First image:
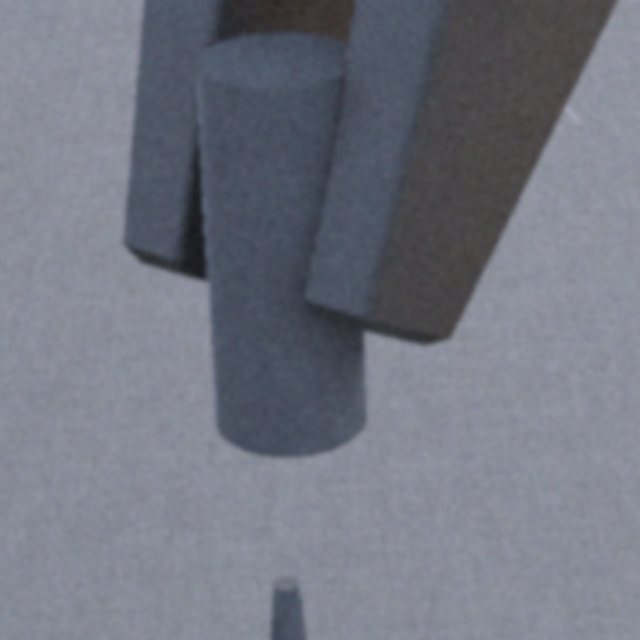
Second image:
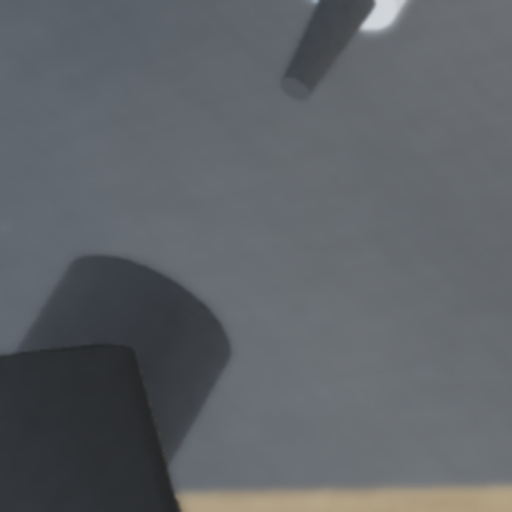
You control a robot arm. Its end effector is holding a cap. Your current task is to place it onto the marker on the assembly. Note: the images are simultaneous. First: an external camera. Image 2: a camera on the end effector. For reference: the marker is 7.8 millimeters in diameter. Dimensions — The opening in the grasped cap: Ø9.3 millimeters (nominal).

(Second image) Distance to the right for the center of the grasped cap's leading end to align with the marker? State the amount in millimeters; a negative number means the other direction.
0.8
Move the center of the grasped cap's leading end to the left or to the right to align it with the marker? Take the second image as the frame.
Right
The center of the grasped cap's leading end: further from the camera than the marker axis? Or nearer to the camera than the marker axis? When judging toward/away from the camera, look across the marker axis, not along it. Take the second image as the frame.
Further
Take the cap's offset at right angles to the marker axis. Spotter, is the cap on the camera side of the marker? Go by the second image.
No
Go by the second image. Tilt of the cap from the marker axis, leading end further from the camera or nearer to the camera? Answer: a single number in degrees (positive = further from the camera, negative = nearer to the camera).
0
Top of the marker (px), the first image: (286, 583)
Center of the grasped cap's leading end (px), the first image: (291, 422)
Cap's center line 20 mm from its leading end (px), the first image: (282, 204)
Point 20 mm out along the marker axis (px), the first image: (277, 381)
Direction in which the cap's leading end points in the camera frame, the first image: [0.02, 0.92, 0.39]
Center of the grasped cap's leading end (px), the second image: (149, 311)
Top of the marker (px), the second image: (294, 89)
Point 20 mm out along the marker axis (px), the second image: (160, 317)
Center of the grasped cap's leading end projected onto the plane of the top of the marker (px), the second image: (268, 110)
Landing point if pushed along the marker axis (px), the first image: (299, 607)
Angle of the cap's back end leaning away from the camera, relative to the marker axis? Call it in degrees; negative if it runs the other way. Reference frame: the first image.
0
